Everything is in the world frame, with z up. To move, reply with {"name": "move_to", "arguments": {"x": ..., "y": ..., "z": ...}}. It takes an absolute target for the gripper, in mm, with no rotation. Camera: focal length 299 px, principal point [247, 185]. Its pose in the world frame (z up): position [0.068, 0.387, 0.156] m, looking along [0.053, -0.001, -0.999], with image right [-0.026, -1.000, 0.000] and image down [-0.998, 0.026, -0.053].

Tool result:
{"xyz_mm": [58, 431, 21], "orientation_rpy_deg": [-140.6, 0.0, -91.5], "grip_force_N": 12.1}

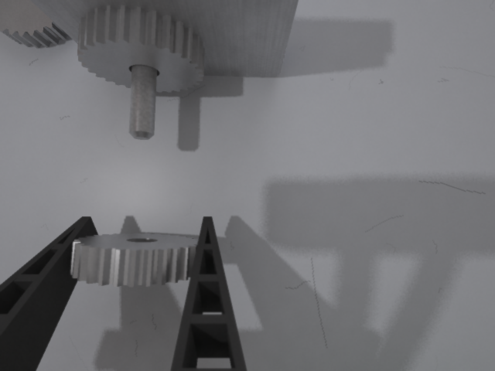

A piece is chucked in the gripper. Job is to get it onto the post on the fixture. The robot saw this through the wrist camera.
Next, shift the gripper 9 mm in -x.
{"name": "move_to", "arguments": {"x": 49, "y": 431, "z": 21}}
